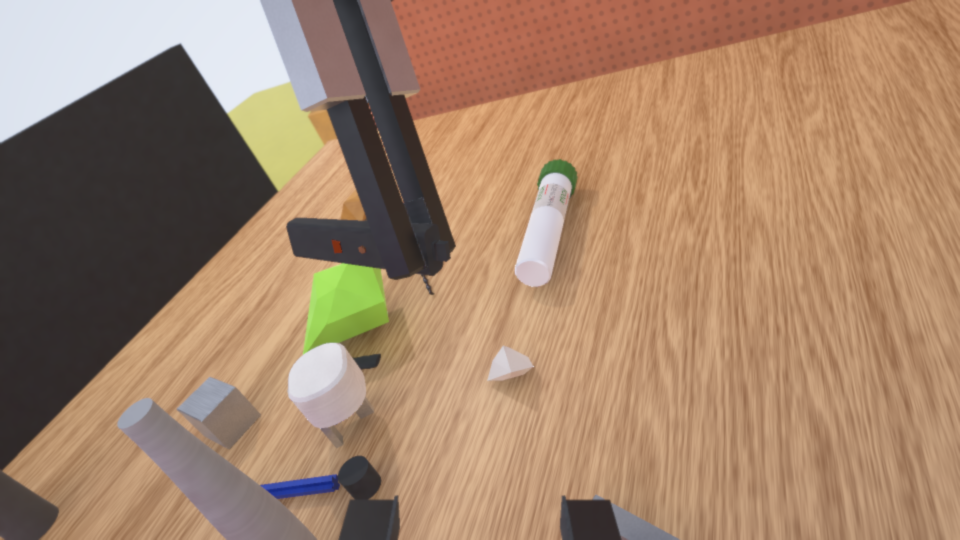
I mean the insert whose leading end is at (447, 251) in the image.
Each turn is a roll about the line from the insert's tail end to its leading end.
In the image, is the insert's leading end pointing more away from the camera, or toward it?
Toward
